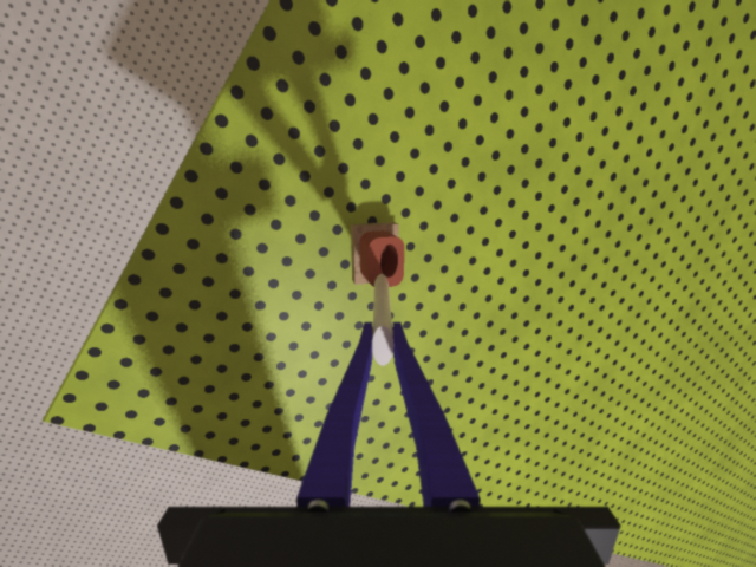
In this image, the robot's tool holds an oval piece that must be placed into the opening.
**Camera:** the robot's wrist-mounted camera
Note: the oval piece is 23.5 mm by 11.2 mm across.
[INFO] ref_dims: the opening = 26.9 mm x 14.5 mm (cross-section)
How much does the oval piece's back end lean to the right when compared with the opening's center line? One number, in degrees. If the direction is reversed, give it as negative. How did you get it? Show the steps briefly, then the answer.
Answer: Tip at (381, 288)
50 mm back along its center line: (382, 315)
If it were straight, that would be at (405, 314)
The difference has a component of 22.6 px to the left
At about 1.49 px/mm, that's 22.6 / 1.49 = 15.2 mm
Its back end leans asin(15.2 / 50) = 18° that way, so its tip points to the right
Answer: -18
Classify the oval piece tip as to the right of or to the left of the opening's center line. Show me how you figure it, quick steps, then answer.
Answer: Tip at (381, 288), opening at (389, 261)
Gap along the axis ≈ 5.1 mm
Pushed straight in, it lands at (379, 286)
Its miss has a component of 9.8 px to the left
Scale that way ≈ 1.22 px/mm
Offset = 9.8 / 1.22 = 8.0 mm
Answer: Left
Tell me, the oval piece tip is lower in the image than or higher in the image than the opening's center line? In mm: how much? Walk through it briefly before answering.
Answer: Tip at (381, 288), opening at (389, 261)
Gap along the axis ≈ 5.1 mm
Pushed straight in, it lands at (379, 286)
Its miss has a component of 24.4 px toward the bottom of the picture
Scale that way ≈ 1.22 px/mm
Offset = 24.4 / 1.22 = 20.0 mm
Answer: 20.0 mm lower
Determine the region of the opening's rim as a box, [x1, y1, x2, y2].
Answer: [380, 244, 398, 277]
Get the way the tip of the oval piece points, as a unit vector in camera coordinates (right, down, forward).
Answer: [0.00, -0.32, 0.95]
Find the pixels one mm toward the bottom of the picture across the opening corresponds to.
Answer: 1.2
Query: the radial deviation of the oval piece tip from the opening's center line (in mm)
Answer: 21.5
